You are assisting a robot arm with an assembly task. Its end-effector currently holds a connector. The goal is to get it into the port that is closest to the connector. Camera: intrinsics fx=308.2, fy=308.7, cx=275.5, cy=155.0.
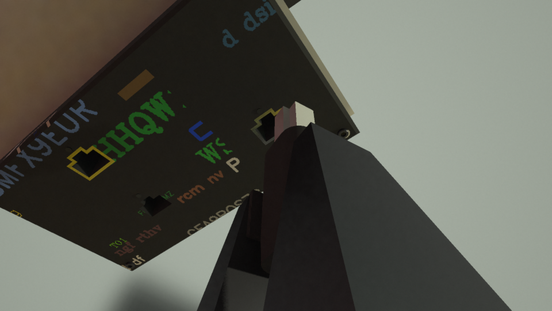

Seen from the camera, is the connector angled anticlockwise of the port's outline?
Yes
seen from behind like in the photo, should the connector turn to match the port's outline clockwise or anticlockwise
clockwise
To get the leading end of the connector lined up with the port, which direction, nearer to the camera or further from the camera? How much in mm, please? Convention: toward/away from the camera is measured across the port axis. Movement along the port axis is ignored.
8.5 mm further
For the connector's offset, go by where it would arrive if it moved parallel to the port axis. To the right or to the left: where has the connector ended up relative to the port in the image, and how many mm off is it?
To the right, 7.3 mm
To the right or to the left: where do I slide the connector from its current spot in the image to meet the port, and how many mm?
To the left, 7.3 mm
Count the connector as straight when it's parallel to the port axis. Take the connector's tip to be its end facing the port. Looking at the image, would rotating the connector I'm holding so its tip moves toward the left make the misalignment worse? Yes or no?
No
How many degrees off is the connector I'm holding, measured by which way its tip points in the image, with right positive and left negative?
9°
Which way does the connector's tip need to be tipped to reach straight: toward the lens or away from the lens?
Away from the lens, by 4°.
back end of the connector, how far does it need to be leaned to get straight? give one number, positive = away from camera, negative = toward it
-4°
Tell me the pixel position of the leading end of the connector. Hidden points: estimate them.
(293, 118)
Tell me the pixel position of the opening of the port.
(273, 126)
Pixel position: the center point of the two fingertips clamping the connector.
(298, 179)
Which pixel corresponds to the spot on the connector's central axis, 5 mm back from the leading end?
(294, 128)
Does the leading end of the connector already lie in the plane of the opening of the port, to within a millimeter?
no
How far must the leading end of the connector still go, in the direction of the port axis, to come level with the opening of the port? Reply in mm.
11.8 mm
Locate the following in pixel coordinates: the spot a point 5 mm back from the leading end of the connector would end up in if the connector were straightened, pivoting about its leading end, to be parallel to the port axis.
(296, 126)
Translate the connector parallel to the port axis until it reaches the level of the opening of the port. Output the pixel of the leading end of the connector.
(288, 101)
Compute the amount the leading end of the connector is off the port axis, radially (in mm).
11.2
